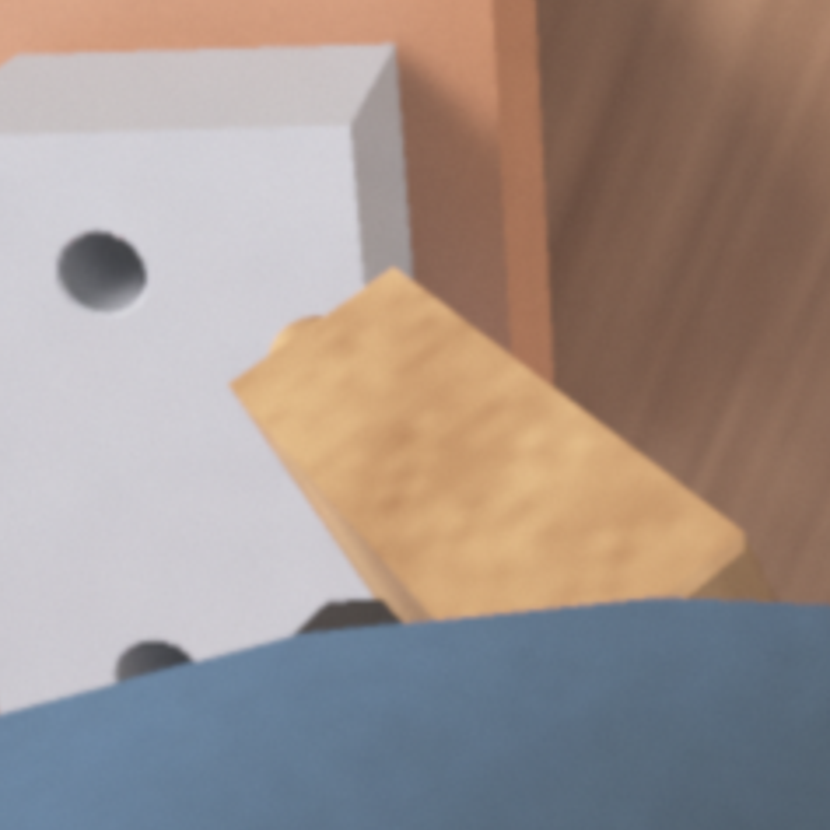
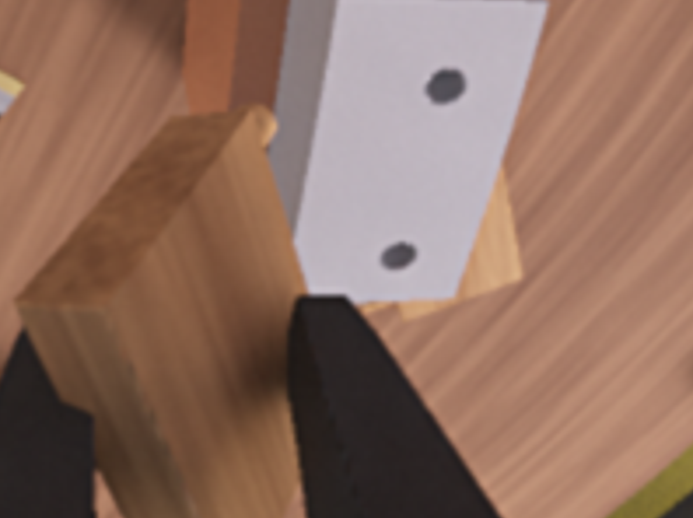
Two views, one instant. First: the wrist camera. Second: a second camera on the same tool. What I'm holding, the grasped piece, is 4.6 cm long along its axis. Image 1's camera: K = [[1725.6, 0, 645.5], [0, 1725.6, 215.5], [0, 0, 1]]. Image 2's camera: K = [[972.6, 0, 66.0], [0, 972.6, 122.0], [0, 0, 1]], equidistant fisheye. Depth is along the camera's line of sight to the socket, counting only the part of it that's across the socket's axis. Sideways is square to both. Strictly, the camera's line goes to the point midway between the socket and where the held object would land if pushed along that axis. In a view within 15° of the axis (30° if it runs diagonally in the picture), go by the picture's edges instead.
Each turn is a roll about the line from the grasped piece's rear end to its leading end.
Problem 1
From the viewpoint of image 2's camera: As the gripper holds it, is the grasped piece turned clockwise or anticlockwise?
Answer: Anticlockwise
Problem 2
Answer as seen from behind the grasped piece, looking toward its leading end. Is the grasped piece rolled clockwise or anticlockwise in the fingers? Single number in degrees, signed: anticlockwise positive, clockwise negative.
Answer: +24
